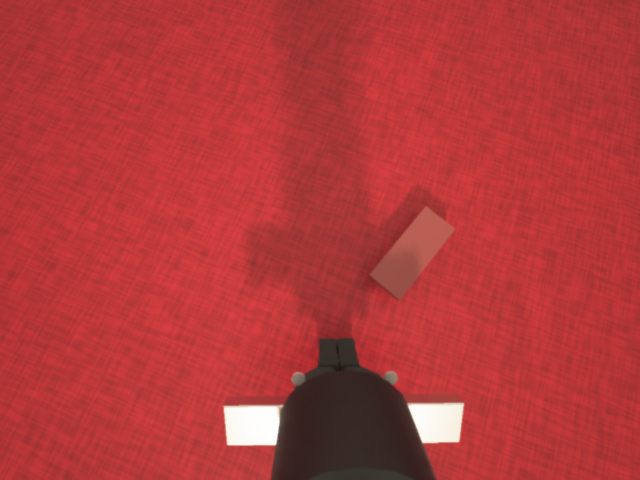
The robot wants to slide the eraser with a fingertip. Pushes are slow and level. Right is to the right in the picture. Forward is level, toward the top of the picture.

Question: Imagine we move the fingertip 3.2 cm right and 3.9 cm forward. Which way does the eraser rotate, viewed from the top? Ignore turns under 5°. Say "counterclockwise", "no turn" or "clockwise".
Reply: no turn
